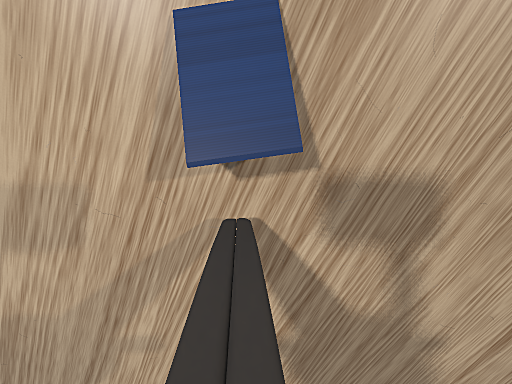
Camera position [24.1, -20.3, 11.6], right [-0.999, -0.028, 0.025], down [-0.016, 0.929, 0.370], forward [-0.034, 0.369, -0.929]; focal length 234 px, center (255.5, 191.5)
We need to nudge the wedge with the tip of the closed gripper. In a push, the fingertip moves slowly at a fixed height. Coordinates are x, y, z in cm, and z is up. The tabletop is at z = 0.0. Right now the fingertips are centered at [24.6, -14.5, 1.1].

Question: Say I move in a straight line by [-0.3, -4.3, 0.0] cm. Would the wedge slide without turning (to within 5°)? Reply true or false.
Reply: true
